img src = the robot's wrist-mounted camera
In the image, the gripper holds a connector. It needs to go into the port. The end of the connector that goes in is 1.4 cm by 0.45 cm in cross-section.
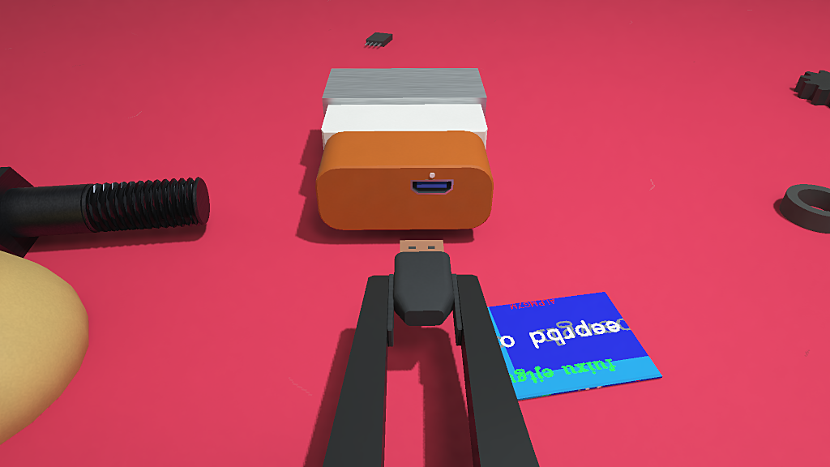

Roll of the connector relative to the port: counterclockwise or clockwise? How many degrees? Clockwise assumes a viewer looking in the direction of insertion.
0°
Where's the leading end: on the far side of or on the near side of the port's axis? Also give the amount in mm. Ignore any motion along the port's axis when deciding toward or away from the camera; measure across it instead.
1 mm to the far side
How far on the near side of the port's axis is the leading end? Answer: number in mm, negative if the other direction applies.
-1
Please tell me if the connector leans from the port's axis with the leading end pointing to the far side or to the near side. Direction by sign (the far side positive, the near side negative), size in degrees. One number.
0
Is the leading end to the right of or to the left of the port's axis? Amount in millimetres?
5 mm left
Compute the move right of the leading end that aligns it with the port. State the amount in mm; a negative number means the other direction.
5
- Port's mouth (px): (431, 187)
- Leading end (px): (421, 245)
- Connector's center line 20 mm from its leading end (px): (423, 285)
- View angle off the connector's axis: 38°
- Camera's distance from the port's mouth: 20.5 cm
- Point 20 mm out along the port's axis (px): (434, 217)
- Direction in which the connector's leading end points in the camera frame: [-0.02, -0.59, 0.81]
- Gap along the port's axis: 33 mm
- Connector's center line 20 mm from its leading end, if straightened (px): (423, 285)
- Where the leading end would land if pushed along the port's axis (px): (419, 191)
